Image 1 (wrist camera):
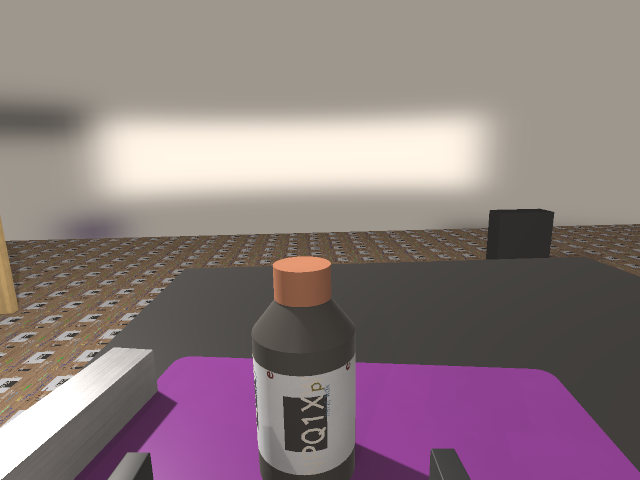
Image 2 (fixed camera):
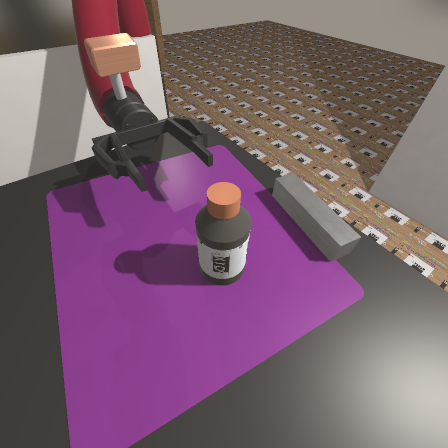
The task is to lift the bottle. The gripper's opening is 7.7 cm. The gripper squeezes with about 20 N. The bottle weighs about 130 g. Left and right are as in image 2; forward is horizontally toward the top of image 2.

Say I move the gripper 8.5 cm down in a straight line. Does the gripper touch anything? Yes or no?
Yes
